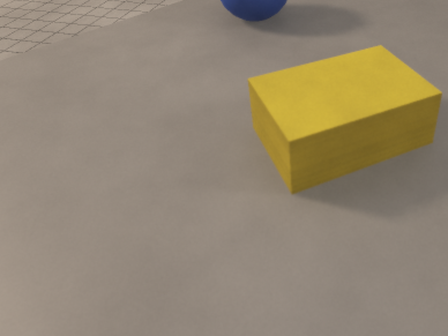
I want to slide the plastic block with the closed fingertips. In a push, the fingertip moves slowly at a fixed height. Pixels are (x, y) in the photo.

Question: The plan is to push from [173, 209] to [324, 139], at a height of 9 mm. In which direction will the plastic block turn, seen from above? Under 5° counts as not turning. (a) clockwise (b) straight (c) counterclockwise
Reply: c
